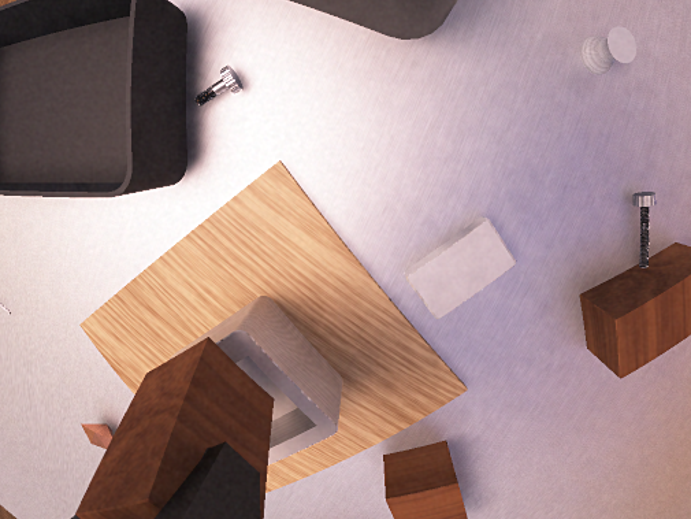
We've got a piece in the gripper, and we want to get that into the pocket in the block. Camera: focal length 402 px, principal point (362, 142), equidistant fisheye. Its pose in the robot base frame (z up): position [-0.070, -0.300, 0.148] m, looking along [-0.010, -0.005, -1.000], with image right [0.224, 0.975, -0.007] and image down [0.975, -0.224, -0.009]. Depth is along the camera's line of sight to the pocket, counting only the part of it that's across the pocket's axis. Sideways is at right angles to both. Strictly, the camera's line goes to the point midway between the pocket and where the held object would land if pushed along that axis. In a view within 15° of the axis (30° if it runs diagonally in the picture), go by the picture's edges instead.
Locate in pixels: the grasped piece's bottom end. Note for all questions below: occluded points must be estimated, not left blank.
(208, 386)
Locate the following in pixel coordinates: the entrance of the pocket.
(246, 412)
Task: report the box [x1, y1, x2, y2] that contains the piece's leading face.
[148, 337, 272, 427]
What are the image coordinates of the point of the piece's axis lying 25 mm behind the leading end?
(196, 427)
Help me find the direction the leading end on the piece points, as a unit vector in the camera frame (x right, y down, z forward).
[-0.11, -0.12, 0.99]
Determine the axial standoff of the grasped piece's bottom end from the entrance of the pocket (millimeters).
9.9
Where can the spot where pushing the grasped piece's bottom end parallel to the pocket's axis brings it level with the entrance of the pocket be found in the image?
(216, 375)
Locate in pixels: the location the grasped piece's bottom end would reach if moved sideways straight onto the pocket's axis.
(240, 425)
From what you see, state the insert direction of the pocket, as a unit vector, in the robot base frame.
[0.00, 0.00, -1.00]
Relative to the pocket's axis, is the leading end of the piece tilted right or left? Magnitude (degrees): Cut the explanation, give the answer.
10° left
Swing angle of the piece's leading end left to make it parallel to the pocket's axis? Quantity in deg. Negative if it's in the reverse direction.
-10
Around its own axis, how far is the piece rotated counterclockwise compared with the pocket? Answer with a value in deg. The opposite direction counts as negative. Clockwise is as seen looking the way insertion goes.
-2
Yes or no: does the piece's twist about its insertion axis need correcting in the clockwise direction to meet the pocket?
No
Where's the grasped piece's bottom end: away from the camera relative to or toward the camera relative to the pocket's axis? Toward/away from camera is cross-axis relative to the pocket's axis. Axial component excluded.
Toward
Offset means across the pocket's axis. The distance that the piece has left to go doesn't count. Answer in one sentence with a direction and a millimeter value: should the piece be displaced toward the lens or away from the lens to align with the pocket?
It should be displaced 11.6 mm away from the lens.
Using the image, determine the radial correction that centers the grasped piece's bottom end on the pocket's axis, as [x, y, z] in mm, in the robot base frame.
[21.7, 7.2, 0.0]
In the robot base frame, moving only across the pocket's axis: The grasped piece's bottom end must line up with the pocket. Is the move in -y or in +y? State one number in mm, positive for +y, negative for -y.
7.2
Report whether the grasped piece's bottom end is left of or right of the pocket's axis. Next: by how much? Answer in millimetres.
19.7 mm left
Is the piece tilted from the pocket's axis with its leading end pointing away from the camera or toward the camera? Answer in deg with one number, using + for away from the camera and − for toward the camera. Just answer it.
-3
